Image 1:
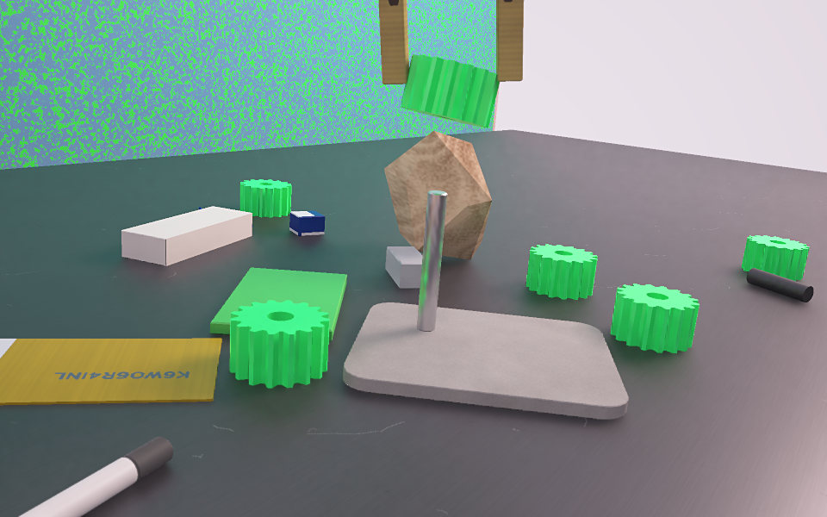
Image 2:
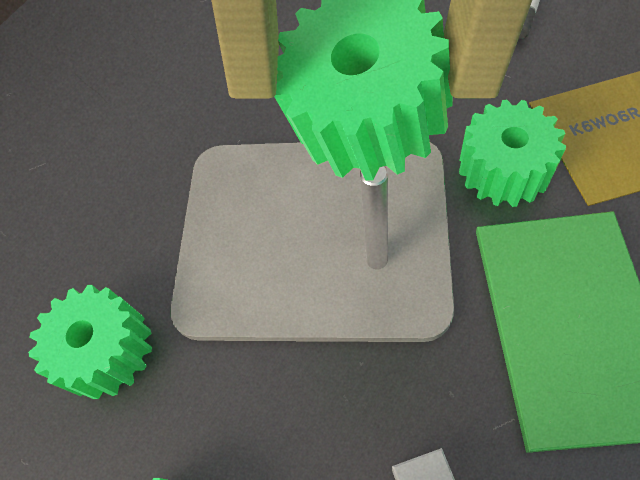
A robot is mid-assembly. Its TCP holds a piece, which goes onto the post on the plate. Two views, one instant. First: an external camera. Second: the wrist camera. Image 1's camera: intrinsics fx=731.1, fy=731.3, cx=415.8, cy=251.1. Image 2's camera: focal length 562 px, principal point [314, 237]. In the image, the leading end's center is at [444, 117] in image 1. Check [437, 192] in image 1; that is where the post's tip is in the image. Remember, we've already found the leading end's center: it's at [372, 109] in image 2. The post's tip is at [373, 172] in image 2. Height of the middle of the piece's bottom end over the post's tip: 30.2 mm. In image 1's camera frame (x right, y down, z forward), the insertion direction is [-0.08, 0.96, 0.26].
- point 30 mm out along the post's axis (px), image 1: [444, 118]
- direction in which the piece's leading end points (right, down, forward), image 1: [-0.23, 0.96, 0.15]
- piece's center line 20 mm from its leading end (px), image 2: [355, 56]
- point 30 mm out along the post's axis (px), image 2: [371, 102]
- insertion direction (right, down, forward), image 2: [0.11, 0.45, 0.89]
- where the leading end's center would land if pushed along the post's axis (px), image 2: [374, 179]
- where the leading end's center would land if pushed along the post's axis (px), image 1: [437, 191]

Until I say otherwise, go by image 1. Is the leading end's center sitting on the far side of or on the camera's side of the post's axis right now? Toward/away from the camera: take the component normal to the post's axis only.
far side

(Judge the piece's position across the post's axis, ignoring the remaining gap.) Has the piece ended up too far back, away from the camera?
Yes

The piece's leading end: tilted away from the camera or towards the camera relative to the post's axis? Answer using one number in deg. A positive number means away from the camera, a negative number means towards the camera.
-7

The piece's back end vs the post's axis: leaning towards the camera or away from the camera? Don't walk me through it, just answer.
away

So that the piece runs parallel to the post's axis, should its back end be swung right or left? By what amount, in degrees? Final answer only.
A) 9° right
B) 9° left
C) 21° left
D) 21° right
B

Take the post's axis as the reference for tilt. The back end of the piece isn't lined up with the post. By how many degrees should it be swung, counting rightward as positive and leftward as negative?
-9°
